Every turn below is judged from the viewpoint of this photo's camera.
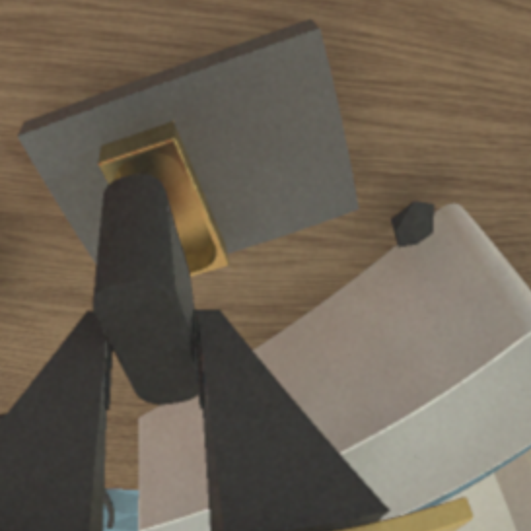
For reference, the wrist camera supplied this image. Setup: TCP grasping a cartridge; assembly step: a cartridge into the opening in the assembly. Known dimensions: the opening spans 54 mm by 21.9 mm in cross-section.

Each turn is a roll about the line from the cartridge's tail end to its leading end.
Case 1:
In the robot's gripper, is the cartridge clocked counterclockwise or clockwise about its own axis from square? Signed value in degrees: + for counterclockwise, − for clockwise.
14
